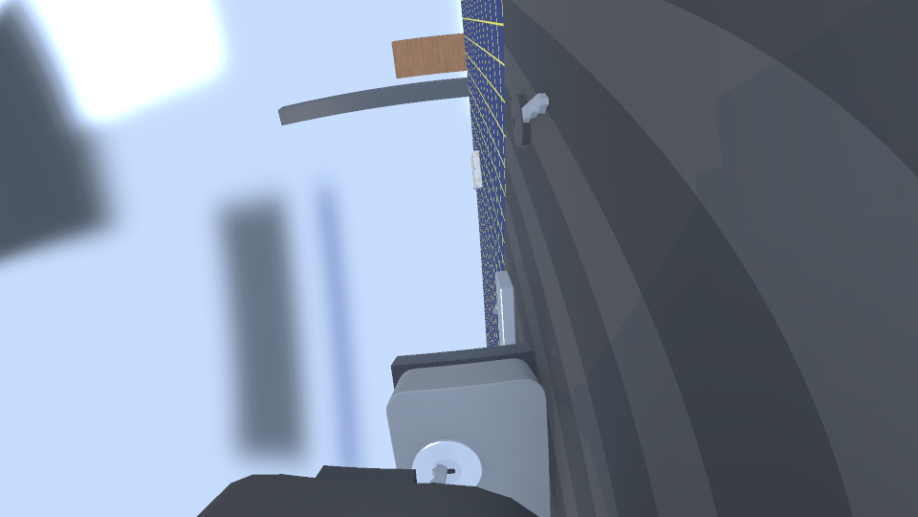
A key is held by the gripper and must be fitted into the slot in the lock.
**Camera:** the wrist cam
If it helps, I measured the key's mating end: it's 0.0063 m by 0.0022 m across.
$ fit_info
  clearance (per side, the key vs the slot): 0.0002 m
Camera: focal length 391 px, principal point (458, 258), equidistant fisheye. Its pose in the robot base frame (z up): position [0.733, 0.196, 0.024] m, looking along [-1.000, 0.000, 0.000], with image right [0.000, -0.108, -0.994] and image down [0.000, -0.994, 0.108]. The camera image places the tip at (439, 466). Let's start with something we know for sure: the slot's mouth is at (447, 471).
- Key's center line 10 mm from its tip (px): (437, 475)
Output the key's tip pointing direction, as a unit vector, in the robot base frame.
[-0.99, -0.17, -0.01]
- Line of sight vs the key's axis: 21°
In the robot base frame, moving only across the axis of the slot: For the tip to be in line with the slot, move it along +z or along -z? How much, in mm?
3 mm -z
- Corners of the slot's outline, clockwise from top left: (438, 469), (454, 468), (455, 473), (439, 474)
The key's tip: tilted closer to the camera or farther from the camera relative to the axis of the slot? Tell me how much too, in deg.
10° farther
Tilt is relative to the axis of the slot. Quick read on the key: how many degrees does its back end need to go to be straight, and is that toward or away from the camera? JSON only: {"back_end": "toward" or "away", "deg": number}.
{"back_end": "away", "deg": 10}
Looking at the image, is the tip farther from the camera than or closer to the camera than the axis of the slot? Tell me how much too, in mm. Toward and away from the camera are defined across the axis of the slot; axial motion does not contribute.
3 mm closer
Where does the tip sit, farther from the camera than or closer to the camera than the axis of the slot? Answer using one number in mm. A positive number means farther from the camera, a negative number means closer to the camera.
-3
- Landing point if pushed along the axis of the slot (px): (440, 464)
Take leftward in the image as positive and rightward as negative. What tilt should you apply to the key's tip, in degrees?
2°
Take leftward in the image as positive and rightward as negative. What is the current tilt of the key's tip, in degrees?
-2°
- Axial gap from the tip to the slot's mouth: 2 mm
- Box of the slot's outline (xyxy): [438, 468, 455, 474]
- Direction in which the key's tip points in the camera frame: [0.03, 0.17, 0.99]
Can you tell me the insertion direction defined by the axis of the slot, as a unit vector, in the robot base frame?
[-1.00, 0.00, 0.00]
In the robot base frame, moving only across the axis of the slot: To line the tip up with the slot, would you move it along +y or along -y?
-y
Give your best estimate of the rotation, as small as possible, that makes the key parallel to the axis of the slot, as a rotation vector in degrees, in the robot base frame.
[0, 1, -10]
